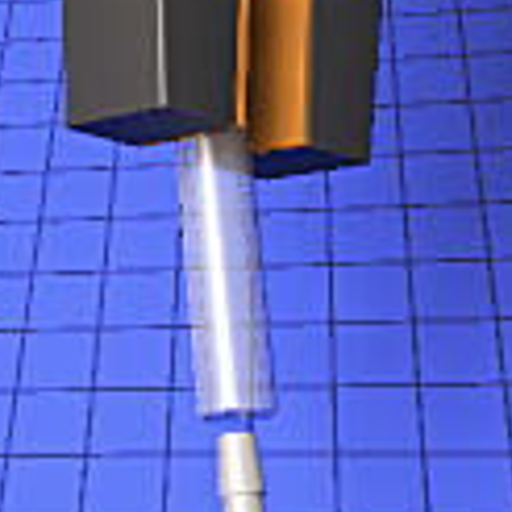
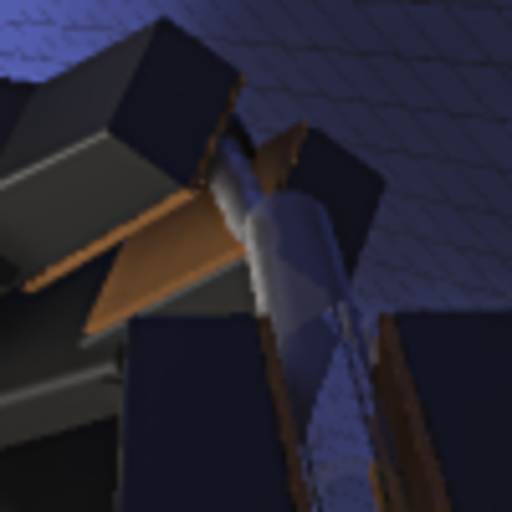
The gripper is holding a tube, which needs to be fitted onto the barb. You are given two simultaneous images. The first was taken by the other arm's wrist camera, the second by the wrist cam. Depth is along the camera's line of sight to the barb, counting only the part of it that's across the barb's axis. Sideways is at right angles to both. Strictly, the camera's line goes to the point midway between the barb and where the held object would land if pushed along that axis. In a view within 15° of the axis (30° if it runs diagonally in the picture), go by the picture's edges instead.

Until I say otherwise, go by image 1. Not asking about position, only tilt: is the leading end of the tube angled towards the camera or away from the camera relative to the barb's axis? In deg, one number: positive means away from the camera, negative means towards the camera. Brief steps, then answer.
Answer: Leading end at [238, 417]
20 mm back along its center line: [218, 204]
If it were straight, that would be at [217, 213]
The difference has a component of 9.7 px towards the camera
At about 4.03 px/mm, that's 9.7 / 4.03 = 2.4 mm
Its back end leans asin(2.4 / 20) = 7° that way, so its leading end points away from the camera
Answer: 7
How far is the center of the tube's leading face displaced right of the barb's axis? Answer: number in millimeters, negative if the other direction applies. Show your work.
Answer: Leading end at [238, 417], barb at [236, 437]
Gap along the axis ≈ 2.4 mm
Pushed straight on, it lands at [241, 443]
Its miss has a component of 4.0 px right
Scale that way ≈ 11.33 px/mm
Offset = 4.0 / 11.33 = 0.4 mm
Answer: 0.4
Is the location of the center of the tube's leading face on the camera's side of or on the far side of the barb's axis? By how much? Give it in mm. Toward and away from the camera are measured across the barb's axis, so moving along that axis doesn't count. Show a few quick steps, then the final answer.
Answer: Image 1: leading end at [238, 417], barb at [236, 437]
Image 2: leading end at [287, 230], barb at [260, 235]
Let g be the gap along the axis, d the offset away from image 1's camera, and s the offset to the right in image 1
s ≈ 0.4 mm
In image 1 it looks 1.8 mm out along the axis: 0.97 g - 0.26 d = 1.8
In image 2 it looks 2.2 mm across the axis (right is positive): 0.95 d + 0.31 s = 2.2
Solving: g = 2.4 mm, d = 2.2 mm
Answer: 2.2 mm to the far side
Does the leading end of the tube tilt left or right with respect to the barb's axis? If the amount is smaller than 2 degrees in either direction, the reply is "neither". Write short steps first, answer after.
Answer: Leading end at [238, 417]
20 mm back along its center line: [218, 204]
If it were straight, that would be at [217, 213]
The difference has a component of 1.7 px right
At about 10.61 px/mm, that's 1.7 / 10.61 = 0.2 mm
Its back end leans asin(0.2 / 20) = 1° that way, so its leading end points left
Answer: neither
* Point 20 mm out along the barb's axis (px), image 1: [215, 228]
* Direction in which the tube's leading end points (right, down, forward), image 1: [0.03, 0.93, -0.36]
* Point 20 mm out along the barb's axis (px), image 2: [306, 326]
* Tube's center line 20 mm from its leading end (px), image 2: [315, 346]
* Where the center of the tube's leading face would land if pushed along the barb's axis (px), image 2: [282, 220]
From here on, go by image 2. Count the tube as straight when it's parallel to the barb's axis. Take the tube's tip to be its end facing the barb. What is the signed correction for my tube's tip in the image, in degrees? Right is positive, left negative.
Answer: -6°
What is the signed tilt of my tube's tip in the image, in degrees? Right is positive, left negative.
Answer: 6°
